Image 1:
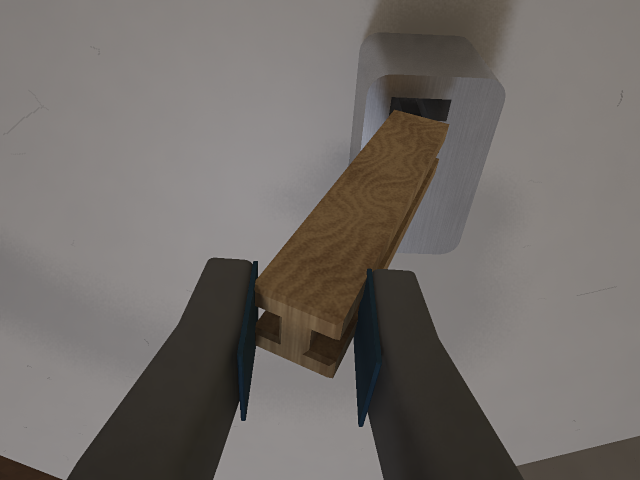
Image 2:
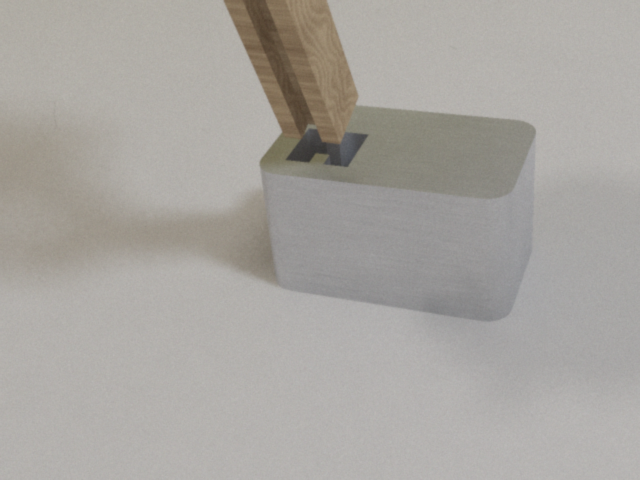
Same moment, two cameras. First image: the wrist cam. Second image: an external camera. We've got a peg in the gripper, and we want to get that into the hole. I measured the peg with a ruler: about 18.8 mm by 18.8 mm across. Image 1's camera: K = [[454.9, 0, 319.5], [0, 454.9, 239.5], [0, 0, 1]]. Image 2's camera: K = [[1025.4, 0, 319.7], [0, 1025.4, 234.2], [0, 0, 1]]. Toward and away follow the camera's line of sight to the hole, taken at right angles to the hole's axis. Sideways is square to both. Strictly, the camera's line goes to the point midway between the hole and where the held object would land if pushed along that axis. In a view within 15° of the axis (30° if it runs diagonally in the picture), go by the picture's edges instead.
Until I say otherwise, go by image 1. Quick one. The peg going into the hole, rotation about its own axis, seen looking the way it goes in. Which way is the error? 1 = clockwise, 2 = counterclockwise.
1
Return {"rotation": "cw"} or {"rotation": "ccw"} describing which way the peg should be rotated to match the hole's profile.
{"rotation": "ccw"}
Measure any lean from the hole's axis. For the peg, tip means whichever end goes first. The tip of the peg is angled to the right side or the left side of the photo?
It is angled to the right side.
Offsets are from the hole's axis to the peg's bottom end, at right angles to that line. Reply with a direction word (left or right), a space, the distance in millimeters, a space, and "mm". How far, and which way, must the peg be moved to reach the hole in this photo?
right 1.6 mm
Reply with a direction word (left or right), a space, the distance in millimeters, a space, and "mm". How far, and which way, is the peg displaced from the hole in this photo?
left 1.6 mm
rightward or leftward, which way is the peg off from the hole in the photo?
leftward
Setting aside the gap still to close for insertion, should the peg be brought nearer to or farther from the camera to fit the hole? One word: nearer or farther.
farther
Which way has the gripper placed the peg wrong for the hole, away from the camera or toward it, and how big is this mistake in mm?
Toward the camera, 0.8 mm.
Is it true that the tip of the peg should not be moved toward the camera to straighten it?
No
